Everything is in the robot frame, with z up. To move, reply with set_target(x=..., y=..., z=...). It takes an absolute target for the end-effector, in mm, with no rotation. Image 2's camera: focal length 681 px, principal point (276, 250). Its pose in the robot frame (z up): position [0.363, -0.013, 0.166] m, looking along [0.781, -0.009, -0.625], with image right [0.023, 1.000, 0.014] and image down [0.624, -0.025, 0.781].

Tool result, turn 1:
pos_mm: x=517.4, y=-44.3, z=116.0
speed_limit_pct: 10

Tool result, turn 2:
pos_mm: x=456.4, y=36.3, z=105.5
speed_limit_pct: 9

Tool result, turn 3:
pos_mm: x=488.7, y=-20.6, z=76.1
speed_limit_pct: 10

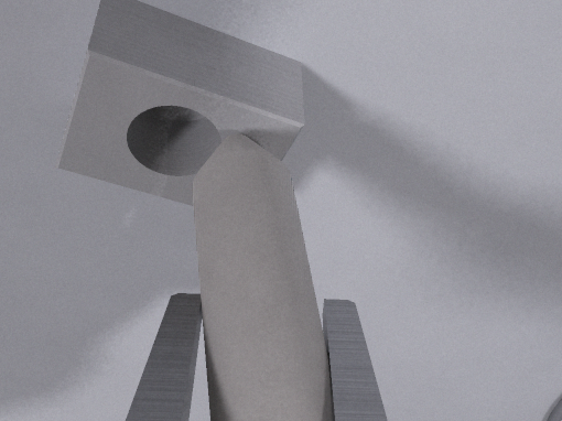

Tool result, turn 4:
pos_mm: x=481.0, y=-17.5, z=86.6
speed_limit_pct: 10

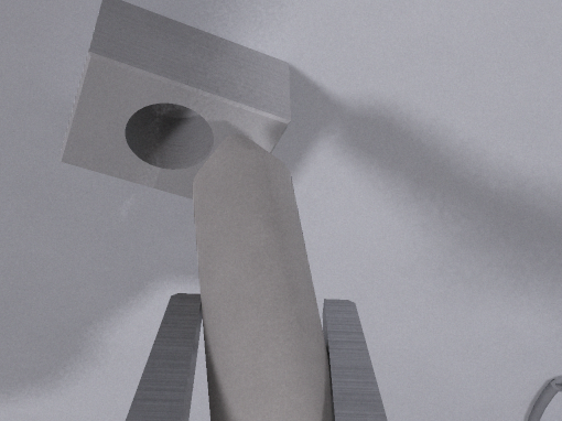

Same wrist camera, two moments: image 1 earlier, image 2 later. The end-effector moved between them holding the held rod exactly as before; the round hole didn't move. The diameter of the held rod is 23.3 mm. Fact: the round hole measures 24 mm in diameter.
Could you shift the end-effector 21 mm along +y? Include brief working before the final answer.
Now at x=481.0, y=-17.5, z=86.6
Move by x=0.0, y=21.0, z=0.0
x: 481.0 + 0.0 = 481.0
y: -17.5 + 21.0 = 3.5
z: 86.6 + 0.0 = 86.6
Answer: set_target(x=481.0, y=3.5, z=86.6)
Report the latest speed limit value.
10%
